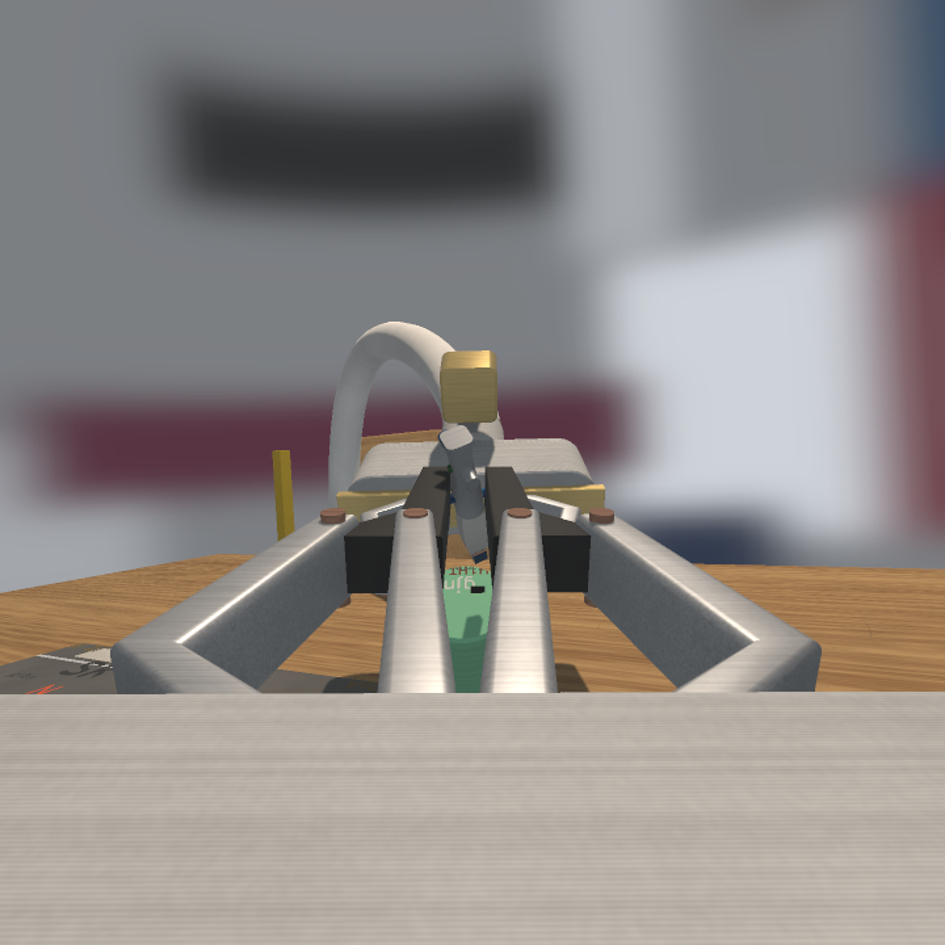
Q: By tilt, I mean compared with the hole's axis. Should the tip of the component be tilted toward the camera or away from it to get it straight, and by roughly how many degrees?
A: Toward the camera, 9°
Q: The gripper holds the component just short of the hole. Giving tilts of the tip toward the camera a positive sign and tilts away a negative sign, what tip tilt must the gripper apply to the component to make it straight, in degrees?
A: +9°
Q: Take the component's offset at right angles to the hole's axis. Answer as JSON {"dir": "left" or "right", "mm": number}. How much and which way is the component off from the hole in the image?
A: {"dir": "right", "mm": 1}
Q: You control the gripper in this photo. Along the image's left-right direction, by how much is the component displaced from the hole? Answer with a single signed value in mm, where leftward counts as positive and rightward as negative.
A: -1 mm
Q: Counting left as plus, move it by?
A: 1 mm
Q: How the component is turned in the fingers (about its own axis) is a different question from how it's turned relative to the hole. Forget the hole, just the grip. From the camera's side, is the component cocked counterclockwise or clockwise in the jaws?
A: counterclockwise
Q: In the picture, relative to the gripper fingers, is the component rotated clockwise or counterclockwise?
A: It's rotated counterclockwise.
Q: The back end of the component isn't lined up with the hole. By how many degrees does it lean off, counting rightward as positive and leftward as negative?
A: -5°
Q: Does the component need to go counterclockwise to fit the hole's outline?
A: No
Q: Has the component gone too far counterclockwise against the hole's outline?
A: Yes
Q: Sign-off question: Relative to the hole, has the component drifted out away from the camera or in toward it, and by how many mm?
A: Out away from the camera, 3 mm
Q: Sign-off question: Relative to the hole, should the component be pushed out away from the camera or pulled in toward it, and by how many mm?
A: In toward the camera, 3 mm
